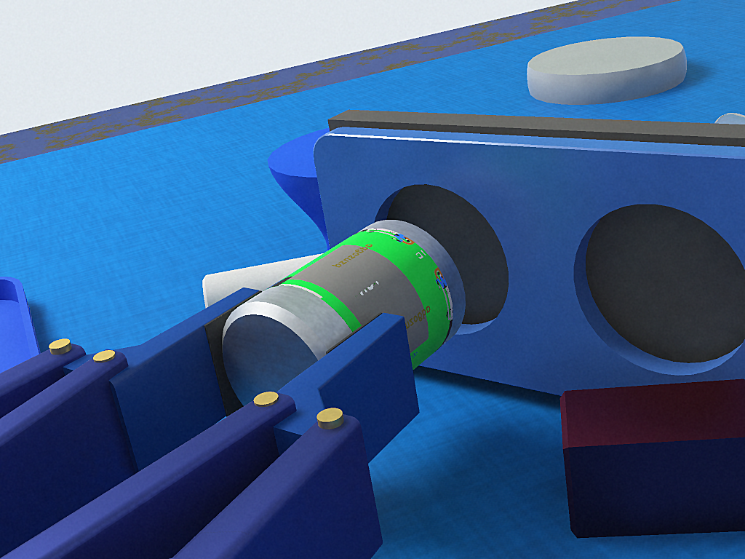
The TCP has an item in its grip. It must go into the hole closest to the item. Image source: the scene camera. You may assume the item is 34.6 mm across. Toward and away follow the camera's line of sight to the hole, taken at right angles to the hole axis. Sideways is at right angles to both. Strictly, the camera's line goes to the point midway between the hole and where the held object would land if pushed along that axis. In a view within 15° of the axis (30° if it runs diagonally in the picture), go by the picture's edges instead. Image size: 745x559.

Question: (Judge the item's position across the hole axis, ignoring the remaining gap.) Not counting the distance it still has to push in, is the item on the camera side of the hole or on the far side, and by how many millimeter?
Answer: On the camera side, 2.1 mm.
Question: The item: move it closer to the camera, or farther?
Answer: Farther
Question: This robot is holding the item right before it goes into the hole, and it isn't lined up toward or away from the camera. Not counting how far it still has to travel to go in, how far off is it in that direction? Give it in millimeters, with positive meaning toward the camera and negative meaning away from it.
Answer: +2.1 mm
